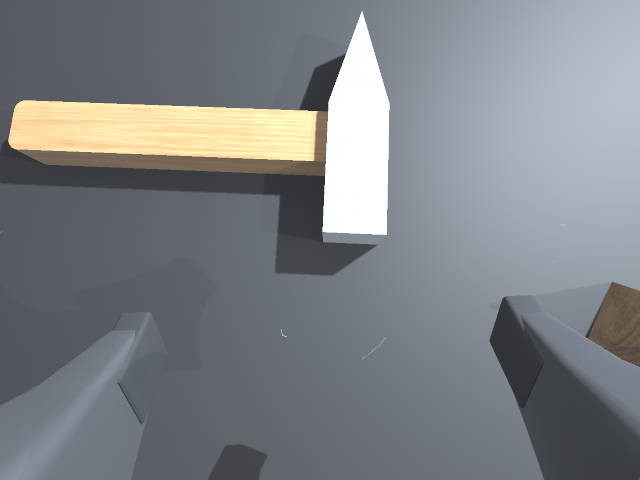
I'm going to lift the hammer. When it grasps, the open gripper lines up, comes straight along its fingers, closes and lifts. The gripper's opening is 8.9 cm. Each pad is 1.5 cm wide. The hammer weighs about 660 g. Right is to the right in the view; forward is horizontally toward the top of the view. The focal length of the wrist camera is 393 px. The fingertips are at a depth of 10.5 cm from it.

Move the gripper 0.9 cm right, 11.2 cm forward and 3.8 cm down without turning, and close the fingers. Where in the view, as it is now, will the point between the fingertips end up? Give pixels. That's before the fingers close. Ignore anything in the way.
[349, 40]

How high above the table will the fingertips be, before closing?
6.2 cm

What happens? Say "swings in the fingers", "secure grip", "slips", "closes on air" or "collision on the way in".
closes on air

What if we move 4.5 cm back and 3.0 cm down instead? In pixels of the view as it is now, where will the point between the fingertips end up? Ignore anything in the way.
[327, 464]

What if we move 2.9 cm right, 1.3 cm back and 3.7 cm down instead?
[408, 358]

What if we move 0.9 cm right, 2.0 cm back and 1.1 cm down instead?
[359, 397]

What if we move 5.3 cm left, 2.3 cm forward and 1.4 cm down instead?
[158, 249]

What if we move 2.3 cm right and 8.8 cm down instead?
[373, 317]

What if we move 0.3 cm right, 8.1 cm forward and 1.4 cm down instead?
[336, 76]

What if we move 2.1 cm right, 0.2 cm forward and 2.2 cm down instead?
[393, 316]
